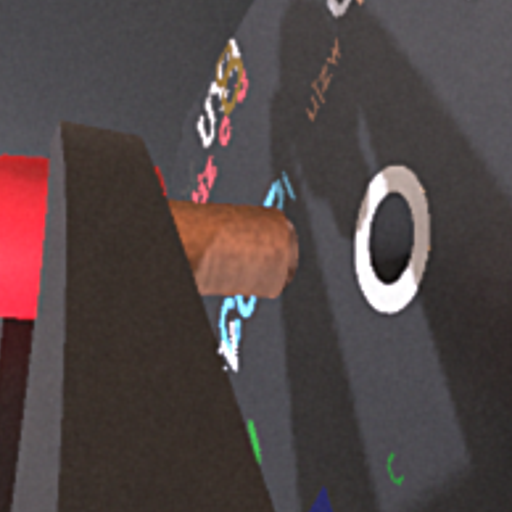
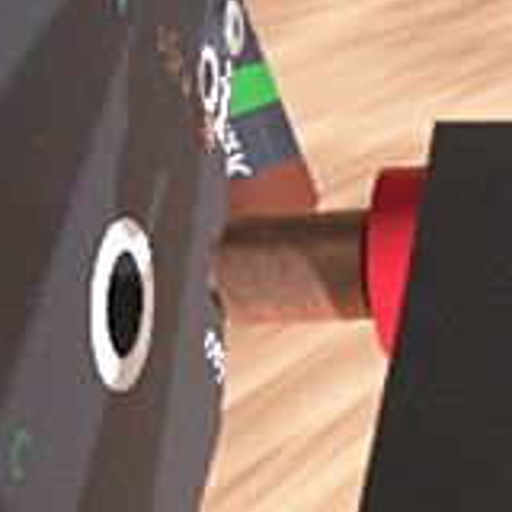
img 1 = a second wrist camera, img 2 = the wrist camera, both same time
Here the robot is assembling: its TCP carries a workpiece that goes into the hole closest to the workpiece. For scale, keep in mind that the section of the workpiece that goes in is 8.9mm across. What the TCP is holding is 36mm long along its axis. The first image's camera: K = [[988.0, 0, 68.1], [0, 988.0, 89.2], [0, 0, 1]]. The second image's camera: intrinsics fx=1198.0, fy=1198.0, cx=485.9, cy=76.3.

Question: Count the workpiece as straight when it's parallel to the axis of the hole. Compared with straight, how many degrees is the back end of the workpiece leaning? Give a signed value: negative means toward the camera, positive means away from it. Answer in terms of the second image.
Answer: -4°
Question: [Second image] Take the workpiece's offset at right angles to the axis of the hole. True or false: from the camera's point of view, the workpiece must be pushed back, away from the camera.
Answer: True
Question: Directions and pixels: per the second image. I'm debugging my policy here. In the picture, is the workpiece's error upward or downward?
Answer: Upward
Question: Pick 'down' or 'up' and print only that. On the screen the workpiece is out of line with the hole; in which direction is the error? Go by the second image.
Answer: up
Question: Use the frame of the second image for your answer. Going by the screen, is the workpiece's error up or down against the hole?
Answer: The error is up on the screen.
